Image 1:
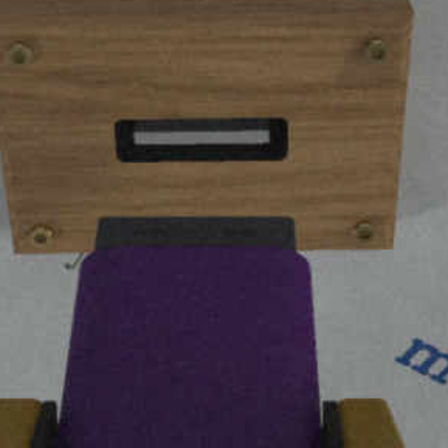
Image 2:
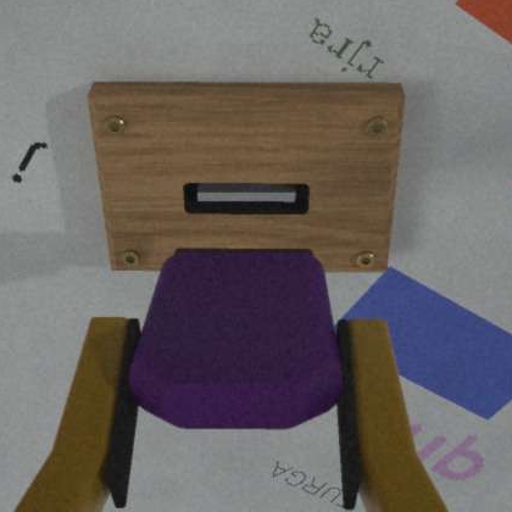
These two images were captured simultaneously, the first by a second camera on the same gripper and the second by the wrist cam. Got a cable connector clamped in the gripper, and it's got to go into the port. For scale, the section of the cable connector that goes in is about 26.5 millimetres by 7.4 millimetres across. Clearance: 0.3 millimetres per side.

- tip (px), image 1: [196, 232]
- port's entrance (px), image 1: [201, 140]
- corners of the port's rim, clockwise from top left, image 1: [113, 119], [288, 117], [287, 160], [116, 162]
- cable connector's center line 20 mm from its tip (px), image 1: [192, 362]
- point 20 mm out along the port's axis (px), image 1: [199, 216]
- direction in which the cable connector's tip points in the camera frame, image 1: [0.00, -0.68, 0.74]
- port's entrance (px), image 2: [246, 198]
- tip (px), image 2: [243, 265]
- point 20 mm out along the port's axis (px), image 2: [243, 253]
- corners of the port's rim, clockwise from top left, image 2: [182, 182], [309, 183], [308, 214], [184, 213]
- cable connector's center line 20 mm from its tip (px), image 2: [240, 312]
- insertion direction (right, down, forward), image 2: [0.02, -0.56, 0.83]
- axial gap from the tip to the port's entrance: 2.4 cm
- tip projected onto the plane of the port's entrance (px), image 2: [247, 199]
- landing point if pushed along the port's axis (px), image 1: [199, 139]
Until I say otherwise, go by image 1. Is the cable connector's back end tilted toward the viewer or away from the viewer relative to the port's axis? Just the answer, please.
away
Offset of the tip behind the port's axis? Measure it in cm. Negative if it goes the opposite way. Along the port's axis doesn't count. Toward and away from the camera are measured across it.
0.0
